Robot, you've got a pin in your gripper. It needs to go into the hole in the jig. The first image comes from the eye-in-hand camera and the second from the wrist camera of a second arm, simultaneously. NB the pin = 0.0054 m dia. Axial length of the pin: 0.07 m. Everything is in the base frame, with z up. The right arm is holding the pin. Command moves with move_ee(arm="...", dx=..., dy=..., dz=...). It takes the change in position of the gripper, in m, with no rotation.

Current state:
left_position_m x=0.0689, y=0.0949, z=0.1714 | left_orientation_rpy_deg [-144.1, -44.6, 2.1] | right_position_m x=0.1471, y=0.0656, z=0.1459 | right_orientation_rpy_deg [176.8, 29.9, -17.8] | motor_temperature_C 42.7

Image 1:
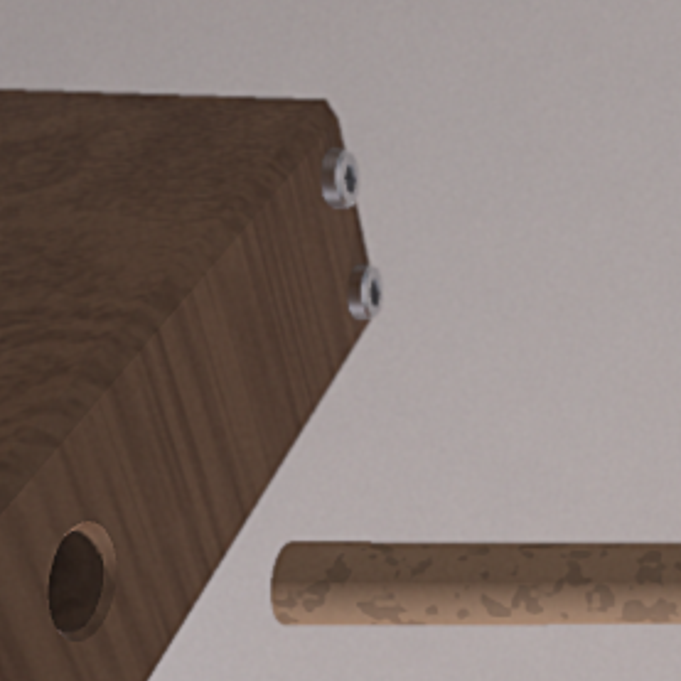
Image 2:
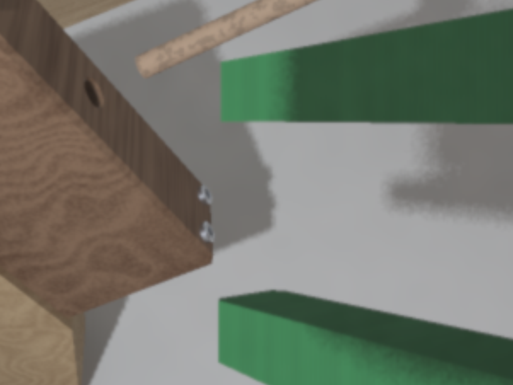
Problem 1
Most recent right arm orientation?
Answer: [176.8, 29.9, -17.8]
